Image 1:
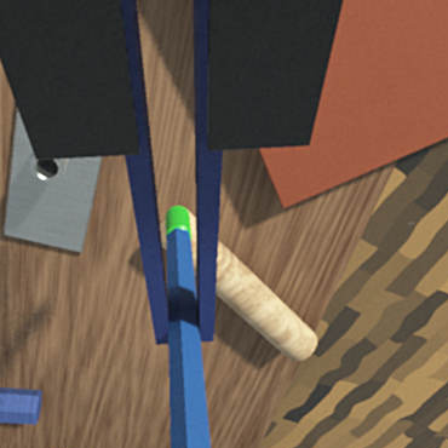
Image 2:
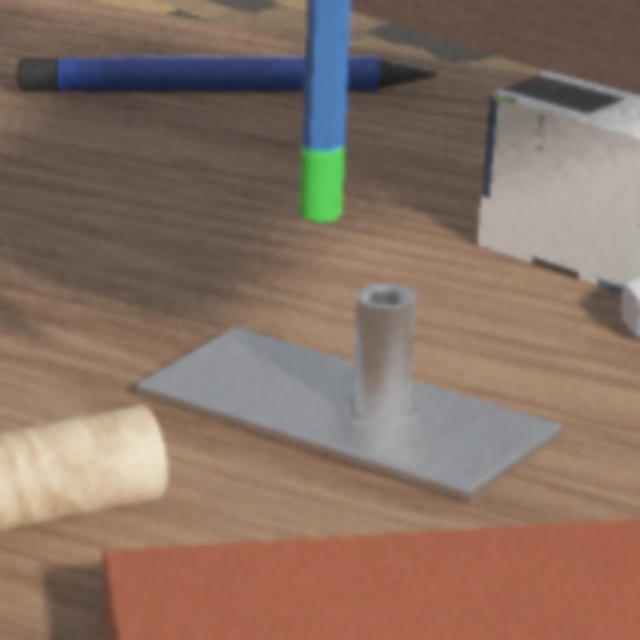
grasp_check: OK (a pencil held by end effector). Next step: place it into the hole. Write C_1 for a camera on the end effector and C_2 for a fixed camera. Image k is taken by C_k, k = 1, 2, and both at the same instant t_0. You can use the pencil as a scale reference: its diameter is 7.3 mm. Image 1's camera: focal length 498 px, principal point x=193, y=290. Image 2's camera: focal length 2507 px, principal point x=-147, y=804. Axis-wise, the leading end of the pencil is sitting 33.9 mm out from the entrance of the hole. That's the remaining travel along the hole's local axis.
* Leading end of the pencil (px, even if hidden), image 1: x=177, y=215
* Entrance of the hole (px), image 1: x=46, y=168
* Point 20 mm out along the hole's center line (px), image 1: x=35, y=193
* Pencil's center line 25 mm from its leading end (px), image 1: x=180, y=261
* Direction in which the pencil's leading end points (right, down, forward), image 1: [-0.05, -0.60, 0.80]
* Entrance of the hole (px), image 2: x=386, y=295
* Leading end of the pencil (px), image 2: x=319, y=217
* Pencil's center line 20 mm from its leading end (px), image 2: x=324, y=109
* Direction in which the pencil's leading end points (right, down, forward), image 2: [0.07, 0.82, 0.57]
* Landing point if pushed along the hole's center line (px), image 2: x=312, y=389
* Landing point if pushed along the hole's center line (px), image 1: x=174, y=169
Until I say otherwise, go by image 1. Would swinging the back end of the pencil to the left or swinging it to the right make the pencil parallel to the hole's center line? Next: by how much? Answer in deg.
0°
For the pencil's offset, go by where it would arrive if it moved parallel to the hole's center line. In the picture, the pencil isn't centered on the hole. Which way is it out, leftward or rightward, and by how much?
Rightward, 43 mm
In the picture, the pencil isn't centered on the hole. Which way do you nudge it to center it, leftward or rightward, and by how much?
Leftward, 43 mm
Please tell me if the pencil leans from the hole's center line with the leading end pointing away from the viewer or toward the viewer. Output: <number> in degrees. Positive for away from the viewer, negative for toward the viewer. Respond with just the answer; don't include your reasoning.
0
